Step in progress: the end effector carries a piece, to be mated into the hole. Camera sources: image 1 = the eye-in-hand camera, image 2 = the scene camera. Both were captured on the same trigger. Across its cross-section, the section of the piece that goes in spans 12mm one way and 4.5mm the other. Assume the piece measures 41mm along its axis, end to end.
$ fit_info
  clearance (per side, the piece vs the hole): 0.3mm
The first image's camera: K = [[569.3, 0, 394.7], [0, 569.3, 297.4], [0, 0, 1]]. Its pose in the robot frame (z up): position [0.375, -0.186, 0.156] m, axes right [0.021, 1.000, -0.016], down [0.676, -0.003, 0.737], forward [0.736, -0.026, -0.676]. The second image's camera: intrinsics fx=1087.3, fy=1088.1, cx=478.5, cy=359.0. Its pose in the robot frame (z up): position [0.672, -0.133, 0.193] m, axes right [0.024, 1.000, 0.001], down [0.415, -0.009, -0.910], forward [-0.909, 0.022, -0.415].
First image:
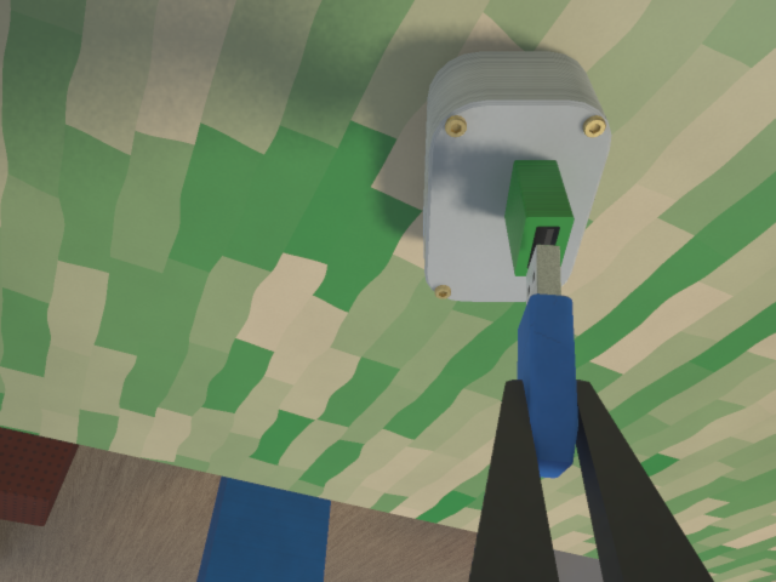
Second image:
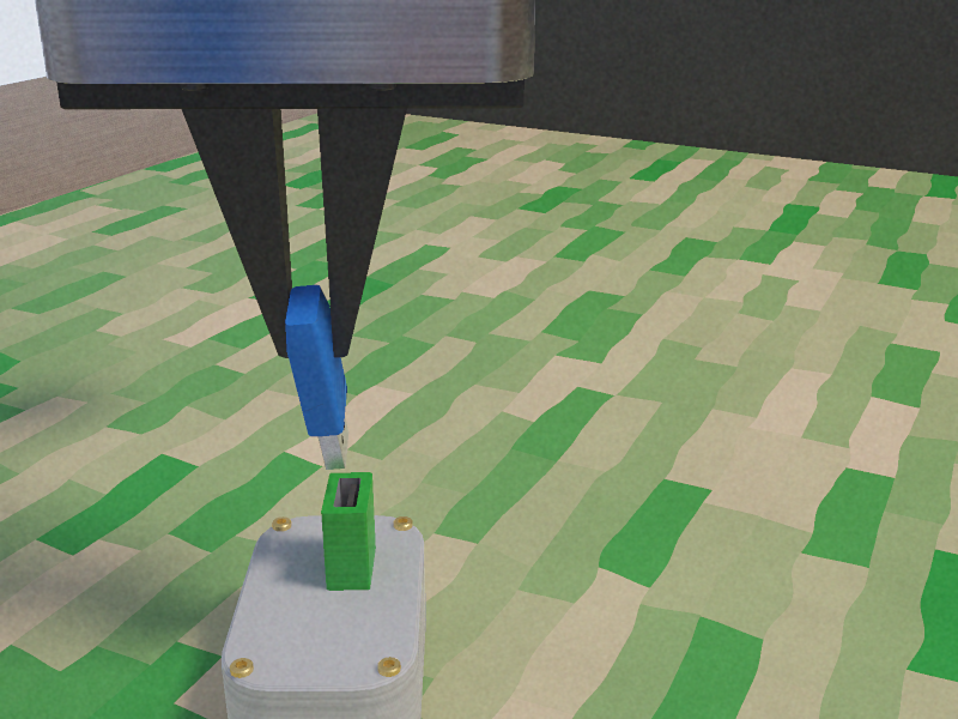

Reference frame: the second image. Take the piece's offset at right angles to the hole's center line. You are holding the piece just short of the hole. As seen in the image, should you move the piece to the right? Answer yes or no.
Yes

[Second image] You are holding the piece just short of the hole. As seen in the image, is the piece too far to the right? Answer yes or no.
No

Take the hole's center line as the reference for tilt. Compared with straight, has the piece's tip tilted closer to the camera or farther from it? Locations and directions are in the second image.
Farther from the camera.

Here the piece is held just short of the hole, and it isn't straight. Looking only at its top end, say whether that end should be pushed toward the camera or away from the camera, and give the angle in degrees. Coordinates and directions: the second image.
Away from the camera, 14°

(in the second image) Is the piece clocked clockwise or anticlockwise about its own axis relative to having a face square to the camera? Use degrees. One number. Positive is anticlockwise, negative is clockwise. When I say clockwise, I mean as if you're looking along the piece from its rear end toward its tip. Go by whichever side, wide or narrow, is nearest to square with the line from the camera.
-13

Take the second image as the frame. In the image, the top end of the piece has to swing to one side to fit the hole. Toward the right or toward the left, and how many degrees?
Toward the right, 7°

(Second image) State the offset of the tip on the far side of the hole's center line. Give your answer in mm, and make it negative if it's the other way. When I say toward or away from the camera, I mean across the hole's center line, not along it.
4.4

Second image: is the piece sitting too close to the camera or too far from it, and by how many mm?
too far from the camera, 4.4 mm
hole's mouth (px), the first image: (543, 248)
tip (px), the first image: (542, 260)
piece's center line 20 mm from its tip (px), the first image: (544, 351)
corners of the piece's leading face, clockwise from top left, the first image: (536, 243), (560, 245), (547, 276), (526, 274)
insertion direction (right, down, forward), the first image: [0.02, -0.74, 0.68]
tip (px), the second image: (337, 451)
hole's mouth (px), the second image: (347, 492)
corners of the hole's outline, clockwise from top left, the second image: (339, 477), (361, 477), (356, 507), (333, 507)
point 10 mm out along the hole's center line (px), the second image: (345, 453)
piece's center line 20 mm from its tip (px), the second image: (322, 384)
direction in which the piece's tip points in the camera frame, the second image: [0.09, 0.77, 0.63]
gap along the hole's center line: 8.3 mm
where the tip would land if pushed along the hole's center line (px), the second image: (339, 482)
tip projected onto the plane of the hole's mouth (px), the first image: (536, 233)

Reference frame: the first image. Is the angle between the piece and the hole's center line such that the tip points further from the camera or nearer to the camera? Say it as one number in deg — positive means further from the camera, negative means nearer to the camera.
-12

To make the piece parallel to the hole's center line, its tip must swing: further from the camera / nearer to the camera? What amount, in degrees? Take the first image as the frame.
further, 12°

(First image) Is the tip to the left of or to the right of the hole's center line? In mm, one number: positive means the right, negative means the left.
-0.7

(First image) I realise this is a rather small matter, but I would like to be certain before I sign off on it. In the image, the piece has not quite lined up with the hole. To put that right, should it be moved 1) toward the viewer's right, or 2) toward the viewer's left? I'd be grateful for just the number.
1
